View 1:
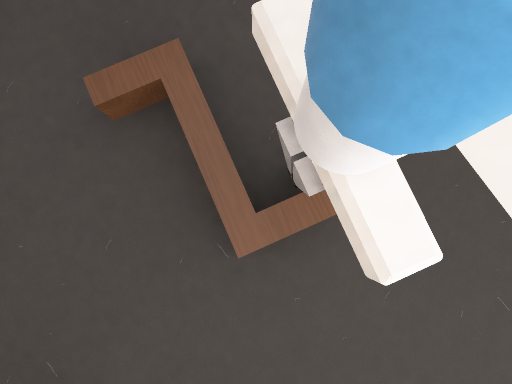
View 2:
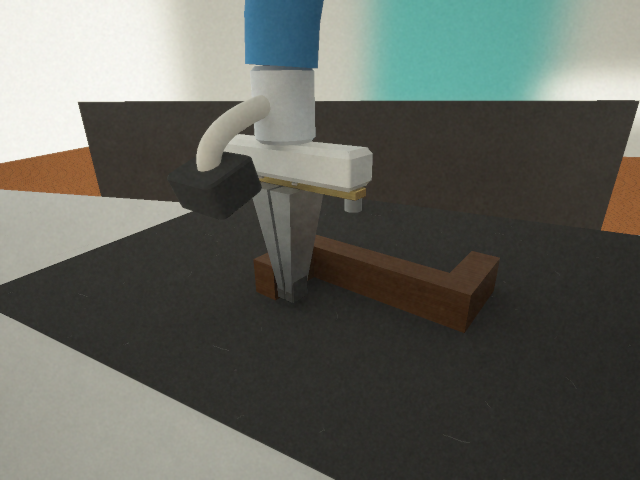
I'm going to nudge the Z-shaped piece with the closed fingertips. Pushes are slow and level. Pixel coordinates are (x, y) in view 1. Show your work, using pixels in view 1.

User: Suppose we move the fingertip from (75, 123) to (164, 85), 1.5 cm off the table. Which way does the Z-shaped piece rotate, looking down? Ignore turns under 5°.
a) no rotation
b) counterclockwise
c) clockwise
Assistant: Center of mass: (210, 149)
Looking along the push, its line passes 6.3 cm left of the center of mass.
Pushing on the left turns it clockwise.
Answer: c
